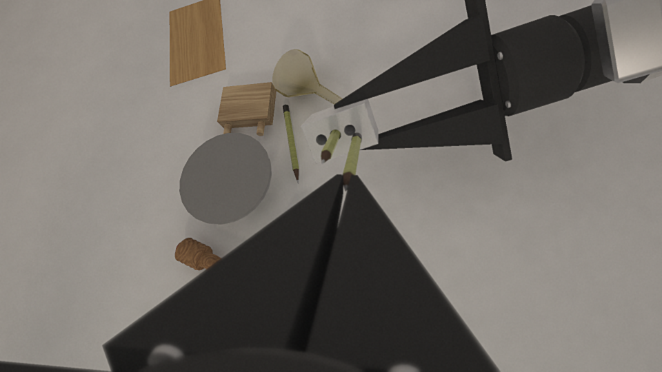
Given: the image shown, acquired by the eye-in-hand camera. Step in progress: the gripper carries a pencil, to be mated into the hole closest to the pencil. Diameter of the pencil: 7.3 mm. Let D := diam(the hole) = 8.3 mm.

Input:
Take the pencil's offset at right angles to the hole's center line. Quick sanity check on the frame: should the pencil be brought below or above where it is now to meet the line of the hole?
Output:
Above
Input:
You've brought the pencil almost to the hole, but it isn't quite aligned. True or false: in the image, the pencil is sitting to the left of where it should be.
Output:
False
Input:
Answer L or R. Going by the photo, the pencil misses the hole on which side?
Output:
R
